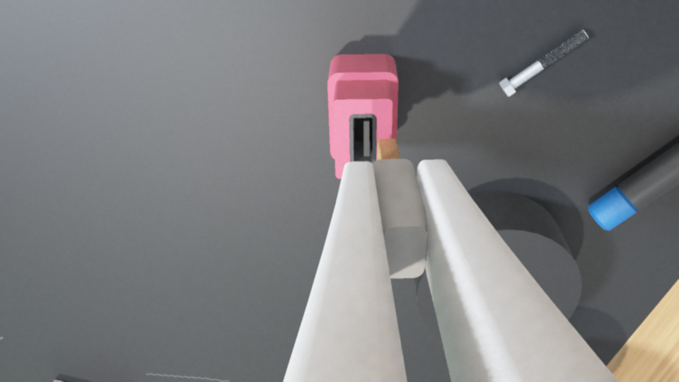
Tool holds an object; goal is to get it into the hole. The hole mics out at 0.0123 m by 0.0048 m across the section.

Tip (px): (386, 160)
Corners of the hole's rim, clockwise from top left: (352, 117), (372, 117), (372, 162), (353, 162)
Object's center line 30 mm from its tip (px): (400, 232)
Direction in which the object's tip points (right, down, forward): [-0.03, -0.53, 0.85]
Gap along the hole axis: 3.5 mm
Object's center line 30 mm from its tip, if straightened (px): (390, 231)
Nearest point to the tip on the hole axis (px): (362, 147)
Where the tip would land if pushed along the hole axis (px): (385, 153)

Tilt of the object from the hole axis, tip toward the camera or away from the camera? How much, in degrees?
Toward, 1°

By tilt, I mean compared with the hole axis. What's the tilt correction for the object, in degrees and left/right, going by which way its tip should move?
4° right

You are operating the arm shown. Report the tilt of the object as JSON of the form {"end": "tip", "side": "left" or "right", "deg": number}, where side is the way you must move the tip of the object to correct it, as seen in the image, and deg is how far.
{"end": "tip", "side": "right", "deg": 4}

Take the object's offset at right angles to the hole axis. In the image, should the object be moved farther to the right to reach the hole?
No

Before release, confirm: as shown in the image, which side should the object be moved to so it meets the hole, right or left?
Left

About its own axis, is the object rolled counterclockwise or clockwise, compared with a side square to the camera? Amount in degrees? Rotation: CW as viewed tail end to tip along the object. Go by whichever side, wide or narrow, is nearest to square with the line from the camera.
Clockwise, 11°

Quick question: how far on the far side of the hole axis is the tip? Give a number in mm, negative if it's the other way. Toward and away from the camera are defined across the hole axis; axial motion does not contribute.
3.8

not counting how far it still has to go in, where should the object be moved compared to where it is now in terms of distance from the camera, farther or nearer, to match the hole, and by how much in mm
nearer, 3.8 mm
